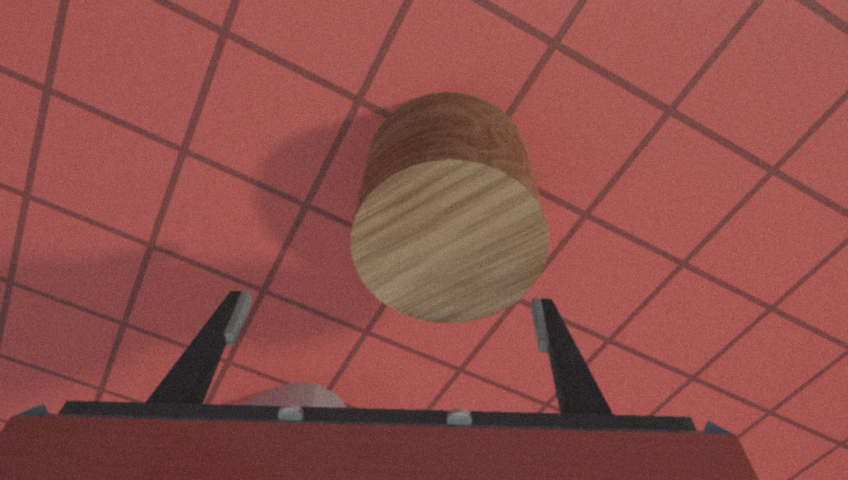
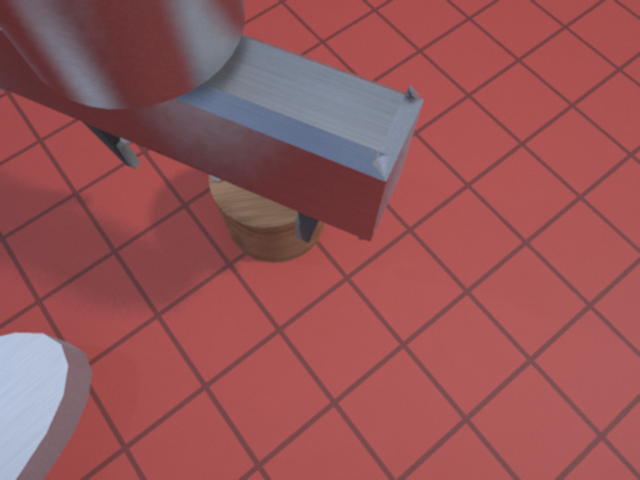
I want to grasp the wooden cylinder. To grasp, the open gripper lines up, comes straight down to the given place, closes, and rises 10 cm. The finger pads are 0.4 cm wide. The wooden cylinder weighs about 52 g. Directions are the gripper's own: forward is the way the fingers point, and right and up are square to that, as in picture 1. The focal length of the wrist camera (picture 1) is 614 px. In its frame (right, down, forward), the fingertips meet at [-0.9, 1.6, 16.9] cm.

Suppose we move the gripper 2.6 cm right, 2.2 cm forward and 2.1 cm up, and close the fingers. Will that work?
Yes

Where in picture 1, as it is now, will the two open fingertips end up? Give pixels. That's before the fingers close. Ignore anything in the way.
[350, 190] and [621, 197]
